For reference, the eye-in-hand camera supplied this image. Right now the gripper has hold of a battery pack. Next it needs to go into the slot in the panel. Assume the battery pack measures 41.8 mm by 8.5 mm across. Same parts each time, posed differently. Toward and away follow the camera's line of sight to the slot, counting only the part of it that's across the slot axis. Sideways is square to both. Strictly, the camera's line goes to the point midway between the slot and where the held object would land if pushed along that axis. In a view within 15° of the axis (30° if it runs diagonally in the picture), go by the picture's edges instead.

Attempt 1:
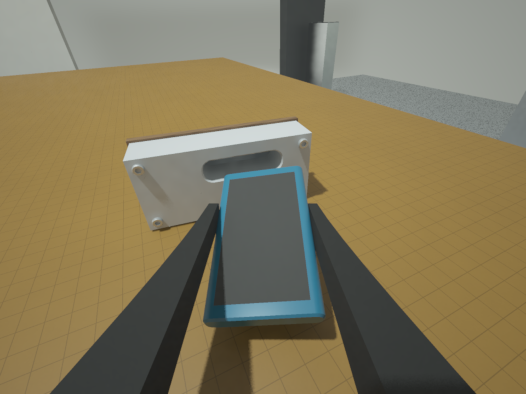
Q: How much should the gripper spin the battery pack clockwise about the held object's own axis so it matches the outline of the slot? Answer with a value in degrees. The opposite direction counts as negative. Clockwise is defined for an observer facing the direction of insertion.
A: 10

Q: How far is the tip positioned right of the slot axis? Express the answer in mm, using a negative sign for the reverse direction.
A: 6.7

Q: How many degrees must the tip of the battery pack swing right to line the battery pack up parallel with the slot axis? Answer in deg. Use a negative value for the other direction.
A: -21

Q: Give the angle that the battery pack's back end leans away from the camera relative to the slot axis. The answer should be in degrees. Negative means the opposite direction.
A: 6
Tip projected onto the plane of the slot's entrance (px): (255, 163)

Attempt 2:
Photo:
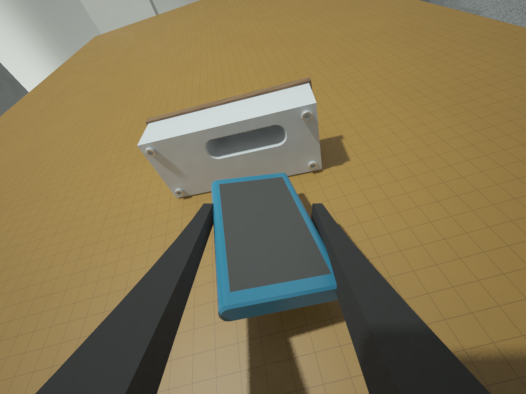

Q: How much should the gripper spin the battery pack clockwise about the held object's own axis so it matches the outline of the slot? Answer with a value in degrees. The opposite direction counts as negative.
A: -14

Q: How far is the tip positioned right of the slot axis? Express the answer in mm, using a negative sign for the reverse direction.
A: 3.0

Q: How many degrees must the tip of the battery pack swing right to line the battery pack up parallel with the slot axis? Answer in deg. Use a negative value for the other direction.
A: 9

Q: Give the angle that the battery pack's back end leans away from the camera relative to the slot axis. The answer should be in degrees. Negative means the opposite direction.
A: -12

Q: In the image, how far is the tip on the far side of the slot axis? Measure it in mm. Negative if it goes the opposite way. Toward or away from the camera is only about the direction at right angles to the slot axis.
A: 11.1
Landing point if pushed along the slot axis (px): (250, 158)

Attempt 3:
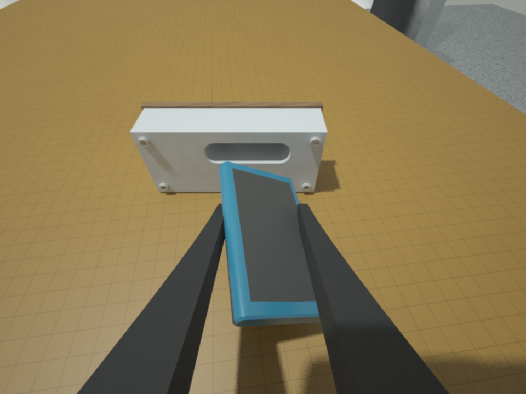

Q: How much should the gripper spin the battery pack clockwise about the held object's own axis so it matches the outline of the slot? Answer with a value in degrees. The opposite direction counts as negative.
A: -28

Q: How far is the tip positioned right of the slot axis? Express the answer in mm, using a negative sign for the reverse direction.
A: 5.7

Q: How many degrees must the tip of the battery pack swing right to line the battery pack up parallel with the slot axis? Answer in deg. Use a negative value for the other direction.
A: 10

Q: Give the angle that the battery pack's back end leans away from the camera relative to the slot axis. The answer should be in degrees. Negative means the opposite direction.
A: -1

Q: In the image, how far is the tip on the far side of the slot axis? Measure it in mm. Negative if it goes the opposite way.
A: 3.4
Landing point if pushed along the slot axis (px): (257, 158)

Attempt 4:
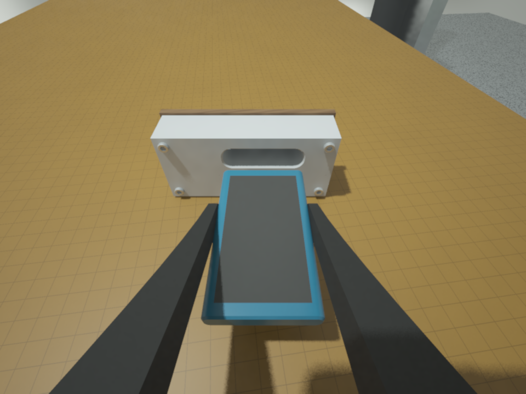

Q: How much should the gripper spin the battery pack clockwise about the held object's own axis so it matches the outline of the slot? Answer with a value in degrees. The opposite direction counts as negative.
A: 0

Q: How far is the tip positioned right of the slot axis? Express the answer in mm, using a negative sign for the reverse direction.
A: 0.0

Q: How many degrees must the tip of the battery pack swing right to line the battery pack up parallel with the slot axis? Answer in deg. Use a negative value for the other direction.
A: 0

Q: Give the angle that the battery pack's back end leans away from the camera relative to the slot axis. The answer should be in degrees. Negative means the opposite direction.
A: 0

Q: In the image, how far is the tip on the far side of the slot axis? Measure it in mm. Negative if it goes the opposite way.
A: 0.0
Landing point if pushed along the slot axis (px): (262, 158)

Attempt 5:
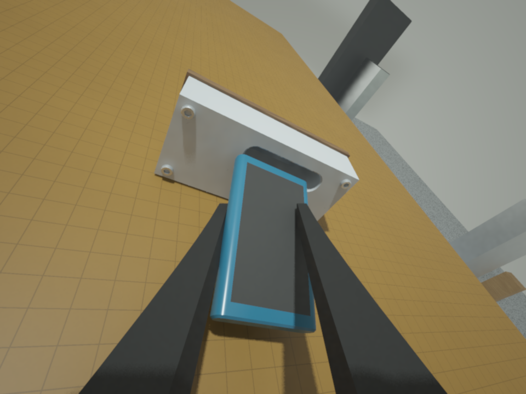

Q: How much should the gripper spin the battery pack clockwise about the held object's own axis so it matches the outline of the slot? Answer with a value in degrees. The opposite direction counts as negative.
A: -1

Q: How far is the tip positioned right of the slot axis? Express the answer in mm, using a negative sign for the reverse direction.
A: -5.8

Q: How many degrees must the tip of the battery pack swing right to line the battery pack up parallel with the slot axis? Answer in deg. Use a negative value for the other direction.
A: -8

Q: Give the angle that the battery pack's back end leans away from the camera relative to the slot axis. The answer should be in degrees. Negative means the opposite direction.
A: 11

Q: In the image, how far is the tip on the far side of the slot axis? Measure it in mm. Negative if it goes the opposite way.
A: -1.5
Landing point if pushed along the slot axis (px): (272, 170)

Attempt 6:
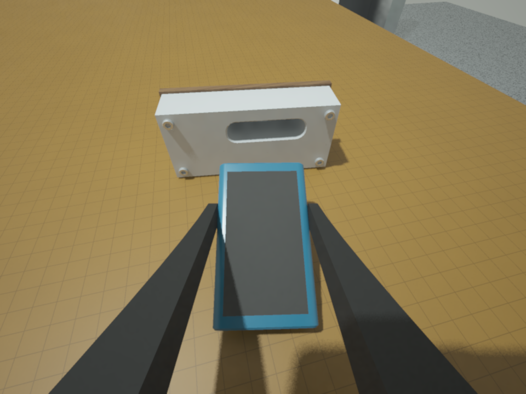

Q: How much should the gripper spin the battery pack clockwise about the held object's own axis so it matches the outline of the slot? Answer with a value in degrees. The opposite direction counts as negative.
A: 0

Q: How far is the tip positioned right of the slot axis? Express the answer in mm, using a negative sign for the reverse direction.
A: -6.0

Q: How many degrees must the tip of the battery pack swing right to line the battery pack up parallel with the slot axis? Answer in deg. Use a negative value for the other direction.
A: -7

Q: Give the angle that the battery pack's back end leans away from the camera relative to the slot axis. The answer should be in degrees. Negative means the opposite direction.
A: 19

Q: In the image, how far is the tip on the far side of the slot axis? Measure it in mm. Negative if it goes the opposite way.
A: -1.0
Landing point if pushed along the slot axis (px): (256, 131)
